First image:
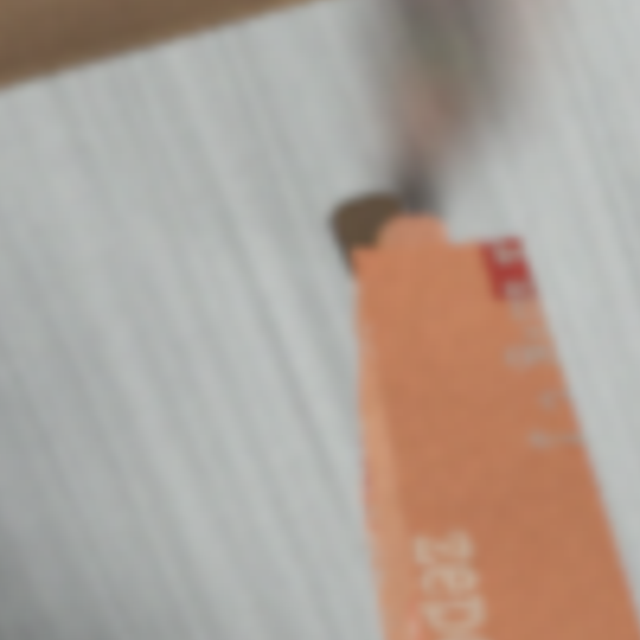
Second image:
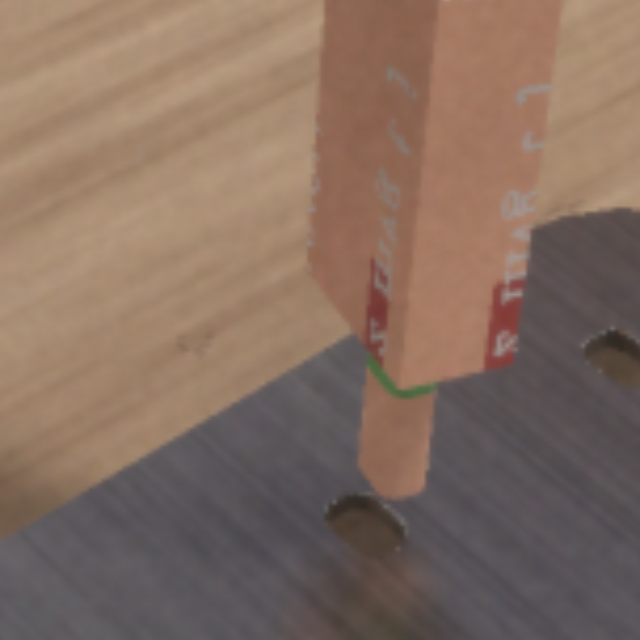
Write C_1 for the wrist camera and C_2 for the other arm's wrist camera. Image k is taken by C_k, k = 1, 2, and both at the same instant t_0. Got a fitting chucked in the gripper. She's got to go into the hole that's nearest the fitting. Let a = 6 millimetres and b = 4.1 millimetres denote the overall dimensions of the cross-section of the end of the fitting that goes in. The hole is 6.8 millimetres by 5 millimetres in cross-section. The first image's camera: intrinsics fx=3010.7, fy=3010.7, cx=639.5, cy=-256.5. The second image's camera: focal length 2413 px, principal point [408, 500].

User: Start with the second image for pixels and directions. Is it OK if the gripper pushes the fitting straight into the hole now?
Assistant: No. Tilt the fitting's back end 2° left and 9° towards the camera, pivoting on its leading end. Turn it 16° counterclockwise, as seen from its back end. Shift the fitting 2 mm left and 2 mm towards the camera. Then slide it straight in.
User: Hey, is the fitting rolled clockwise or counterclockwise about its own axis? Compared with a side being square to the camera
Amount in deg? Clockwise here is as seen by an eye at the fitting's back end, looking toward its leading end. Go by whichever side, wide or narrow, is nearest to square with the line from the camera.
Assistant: counterclockwise, 30°
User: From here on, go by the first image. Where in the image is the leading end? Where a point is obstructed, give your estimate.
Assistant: [415, 259]
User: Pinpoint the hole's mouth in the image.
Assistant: [375, 240]
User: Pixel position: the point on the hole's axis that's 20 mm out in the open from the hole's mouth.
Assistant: [369, 431]
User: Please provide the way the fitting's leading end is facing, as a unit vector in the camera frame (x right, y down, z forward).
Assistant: [-0.17, -0.27, 0.95]
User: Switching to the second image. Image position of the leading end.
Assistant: [391, 475]
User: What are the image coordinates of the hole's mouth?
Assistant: [365, 523]
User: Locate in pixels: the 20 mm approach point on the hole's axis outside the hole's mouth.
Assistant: [374, 344]
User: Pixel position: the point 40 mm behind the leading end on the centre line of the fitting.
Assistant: [437, 22]
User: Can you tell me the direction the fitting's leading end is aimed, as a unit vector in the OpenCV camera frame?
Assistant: [-0.09, 0.77, 0.63]
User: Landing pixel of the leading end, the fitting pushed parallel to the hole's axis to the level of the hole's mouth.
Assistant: [389, 506]
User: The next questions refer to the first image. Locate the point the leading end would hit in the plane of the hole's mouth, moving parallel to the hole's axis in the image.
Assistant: [415, 226]
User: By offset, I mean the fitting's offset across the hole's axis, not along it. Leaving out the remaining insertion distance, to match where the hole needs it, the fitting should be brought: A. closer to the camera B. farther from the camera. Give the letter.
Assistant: B
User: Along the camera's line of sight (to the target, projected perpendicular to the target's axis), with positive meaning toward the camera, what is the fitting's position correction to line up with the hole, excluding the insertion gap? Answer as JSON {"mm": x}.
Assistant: {"mm": -1}
